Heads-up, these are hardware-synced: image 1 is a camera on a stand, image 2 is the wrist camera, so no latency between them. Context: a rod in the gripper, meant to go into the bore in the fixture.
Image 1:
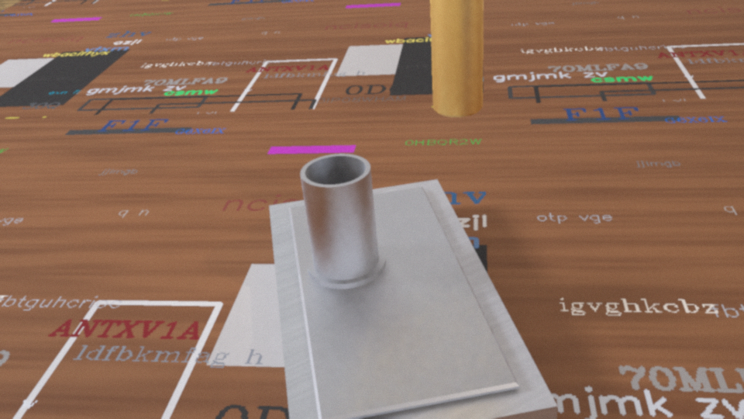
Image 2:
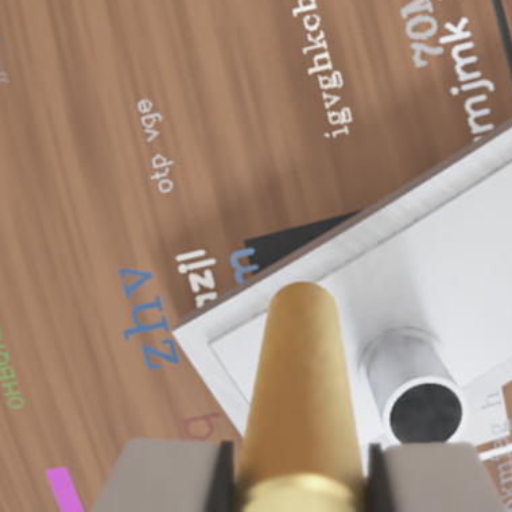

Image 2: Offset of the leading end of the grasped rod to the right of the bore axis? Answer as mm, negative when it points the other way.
-17.7

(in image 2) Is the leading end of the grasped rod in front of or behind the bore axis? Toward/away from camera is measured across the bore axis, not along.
in front

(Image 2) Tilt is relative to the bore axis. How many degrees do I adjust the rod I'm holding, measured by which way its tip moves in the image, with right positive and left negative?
-2.2°

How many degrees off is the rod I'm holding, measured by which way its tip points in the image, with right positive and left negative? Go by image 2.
2.2°

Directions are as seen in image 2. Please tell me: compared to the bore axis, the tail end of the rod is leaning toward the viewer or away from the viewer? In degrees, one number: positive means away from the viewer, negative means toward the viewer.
-0.8

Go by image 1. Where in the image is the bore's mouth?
(335, 169)

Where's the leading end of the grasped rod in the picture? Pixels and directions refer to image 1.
(457, 109)

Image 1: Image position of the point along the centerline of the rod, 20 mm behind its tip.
(457, 42)

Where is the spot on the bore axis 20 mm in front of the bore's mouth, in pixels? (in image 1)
(327, 104)

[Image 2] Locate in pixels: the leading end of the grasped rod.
(302, 314)

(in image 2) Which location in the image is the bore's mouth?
(426, 416)

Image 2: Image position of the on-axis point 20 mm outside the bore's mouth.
(445, 454)

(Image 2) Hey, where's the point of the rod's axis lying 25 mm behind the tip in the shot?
(302, 353)

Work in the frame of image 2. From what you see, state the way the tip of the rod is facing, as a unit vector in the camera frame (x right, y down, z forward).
[0.02, -0.02, 1.00]

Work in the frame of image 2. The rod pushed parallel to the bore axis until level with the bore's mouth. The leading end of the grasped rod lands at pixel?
(301, 303)

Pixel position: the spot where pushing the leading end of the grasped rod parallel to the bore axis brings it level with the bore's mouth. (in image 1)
(458, 135)

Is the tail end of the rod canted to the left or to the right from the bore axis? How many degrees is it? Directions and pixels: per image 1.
0.9 degrees right

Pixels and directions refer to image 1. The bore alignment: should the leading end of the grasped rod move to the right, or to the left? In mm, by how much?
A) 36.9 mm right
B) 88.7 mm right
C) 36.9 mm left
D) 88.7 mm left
C

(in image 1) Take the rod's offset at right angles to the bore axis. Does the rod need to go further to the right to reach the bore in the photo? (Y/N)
N
